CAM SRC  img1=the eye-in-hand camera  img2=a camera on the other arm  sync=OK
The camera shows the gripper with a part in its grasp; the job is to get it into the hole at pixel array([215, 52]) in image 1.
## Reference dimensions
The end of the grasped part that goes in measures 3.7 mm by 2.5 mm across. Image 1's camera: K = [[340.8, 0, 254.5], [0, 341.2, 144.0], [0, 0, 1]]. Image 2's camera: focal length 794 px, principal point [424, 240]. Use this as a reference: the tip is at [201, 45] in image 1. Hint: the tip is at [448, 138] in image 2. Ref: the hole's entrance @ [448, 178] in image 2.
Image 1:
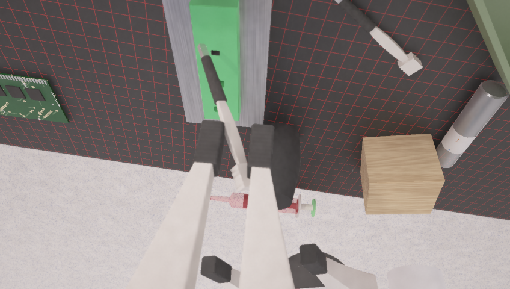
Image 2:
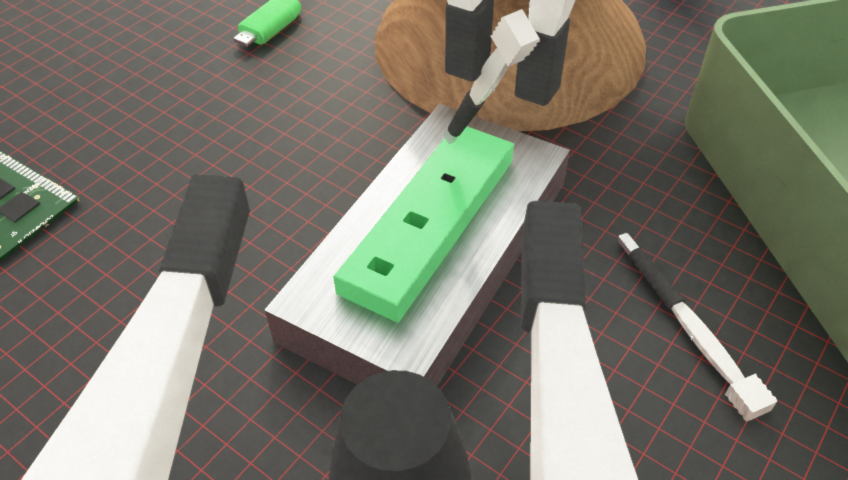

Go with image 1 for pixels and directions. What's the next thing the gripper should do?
Swing the part's rear end 27° to the left and 9° nearer to the camera, pivoting on its tip. Twist it 29° anticlockwise, as seen from its rear end. Shift the part 8 mm to the right and 8 mm further from the camera. Then push it straight in.
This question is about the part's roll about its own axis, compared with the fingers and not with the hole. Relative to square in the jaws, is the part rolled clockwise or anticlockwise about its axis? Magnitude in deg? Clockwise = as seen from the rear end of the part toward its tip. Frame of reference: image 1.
Clockwise, 32°
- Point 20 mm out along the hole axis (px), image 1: [209, 79]
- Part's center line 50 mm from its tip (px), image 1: [232, 137]
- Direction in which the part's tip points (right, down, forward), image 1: [-0.32, -0.89, 0.33]
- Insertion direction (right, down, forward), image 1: [0.08, -0.79, 0.61]
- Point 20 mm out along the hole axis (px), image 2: [448, 131]
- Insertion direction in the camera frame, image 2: [0.01, 0.65, 0.76]
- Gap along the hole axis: 7 mm
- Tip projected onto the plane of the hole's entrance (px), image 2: [448, 155]
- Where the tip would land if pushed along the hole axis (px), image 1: [203, 35]
